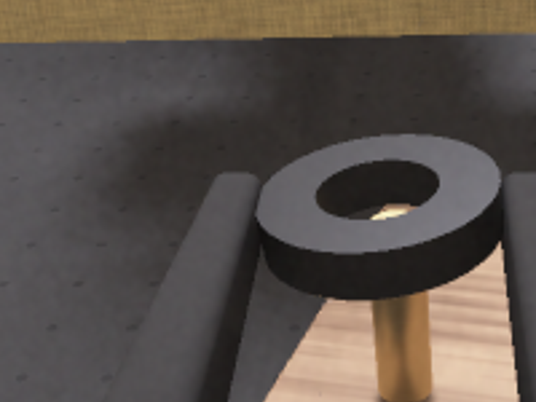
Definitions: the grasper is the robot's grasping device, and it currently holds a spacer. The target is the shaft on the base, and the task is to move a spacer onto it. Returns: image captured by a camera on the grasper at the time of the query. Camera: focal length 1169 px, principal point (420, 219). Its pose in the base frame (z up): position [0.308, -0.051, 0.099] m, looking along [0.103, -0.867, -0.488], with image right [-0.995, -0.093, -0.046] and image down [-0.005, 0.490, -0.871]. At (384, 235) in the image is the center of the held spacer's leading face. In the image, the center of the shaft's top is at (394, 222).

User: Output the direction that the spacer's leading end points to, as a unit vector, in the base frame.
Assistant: [-0.07, -0.01, -1.00]

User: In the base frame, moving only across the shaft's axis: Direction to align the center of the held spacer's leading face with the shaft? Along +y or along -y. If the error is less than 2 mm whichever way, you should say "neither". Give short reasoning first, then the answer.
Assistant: Move right ≈ 1.7 mm, along [-0.99, -0.15, 0.00]
Move farther from the camera ≈ 15.3 mm, along [0.15, -0.99, 0.00]
y: 1.7 × -0.15 + 15.3 × -0.99 = -15.4 mm
Answer: -y

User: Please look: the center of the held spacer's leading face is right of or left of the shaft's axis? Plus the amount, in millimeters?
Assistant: Left, 1.7 mm

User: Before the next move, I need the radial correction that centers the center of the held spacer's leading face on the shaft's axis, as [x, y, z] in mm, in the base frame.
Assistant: [0.6, -15.4, 0.0]

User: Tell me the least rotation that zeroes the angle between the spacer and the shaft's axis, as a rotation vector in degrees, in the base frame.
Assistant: [0, -4, 0]

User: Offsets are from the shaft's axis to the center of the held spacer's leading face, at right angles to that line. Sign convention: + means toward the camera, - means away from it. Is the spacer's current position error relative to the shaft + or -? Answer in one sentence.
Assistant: The error is +.

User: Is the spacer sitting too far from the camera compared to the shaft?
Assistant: No

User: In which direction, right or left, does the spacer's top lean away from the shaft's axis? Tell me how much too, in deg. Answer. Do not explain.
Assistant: Left, 4 degrees

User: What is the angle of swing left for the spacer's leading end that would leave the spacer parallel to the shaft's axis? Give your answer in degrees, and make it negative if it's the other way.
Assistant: +4

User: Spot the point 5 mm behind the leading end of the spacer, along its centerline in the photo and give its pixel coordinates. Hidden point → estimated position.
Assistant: (379, 204)

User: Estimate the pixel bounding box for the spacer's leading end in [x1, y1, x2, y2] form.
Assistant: [264, 178, 504, 302]

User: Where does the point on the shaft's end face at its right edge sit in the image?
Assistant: (420, 220)

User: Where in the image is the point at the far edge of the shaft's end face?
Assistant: (393, 210)

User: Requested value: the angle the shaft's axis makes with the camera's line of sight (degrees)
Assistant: 61 degrees

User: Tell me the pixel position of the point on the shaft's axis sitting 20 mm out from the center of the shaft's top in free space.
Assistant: (387, 105)

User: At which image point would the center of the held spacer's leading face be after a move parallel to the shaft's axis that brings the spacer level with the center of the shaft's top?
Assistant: (387, 274)

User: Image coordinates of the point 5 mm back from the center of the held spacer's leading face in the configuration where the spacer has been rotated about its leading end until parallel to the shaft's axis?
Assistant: (382, 204)
